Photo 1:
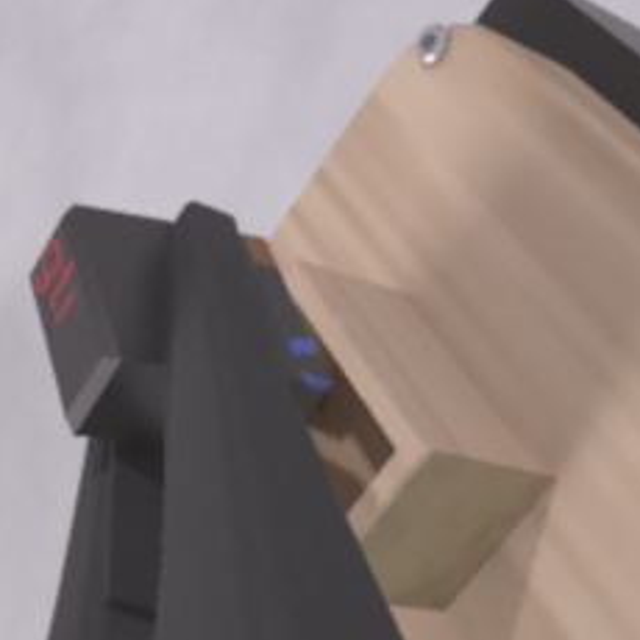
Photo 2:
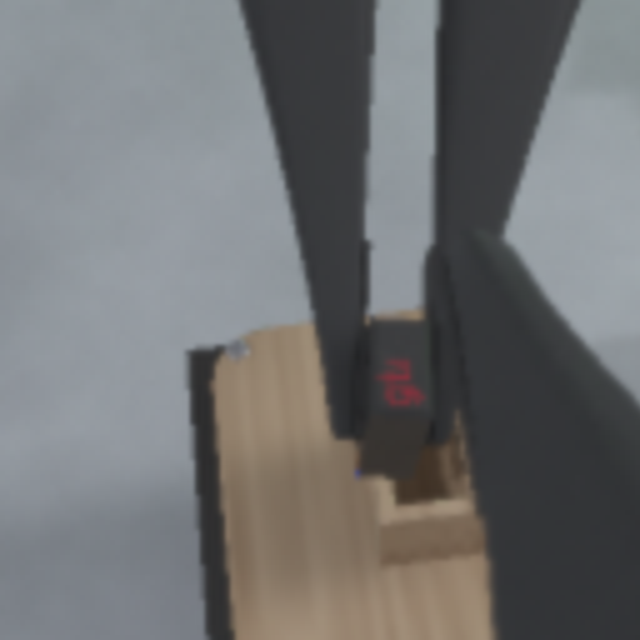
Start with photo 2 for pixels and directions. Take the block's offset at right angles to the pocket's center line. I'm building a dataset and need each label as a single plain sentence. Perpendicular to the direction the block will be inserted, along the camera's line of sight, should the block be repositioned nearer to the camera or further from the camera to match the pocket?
It should be repositioned further from the camera.
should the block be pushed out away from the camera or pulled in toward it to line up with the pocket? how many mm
pushed out away from the camera, 1.8 mm
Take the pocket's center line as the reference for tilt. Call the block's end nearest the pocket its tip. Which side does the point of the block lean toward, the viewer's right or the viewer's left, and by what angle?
The viewer's left, 8.3°
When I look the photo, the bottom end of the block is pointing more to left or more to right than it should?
left
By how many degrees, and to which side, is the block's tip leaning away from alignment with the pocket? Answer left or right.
8.3 degrees, left
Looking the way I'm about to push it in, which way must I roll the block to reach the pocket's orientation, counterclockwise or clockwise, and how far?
Counterclockwise, 8.2°.
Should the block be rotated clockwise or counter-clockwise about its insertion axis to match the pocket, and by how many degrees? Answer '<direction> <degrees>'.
counter-clockwise 8.2
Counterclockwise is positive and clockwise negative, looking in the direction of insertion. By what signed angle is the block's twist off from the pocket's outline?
-8.2°
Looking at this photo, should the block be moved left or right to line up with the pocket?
It should be moved right.
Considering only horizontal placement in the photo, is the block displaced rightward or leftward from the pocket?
It's displaced leftward.
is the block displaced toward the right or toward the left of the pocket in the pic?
toward the left
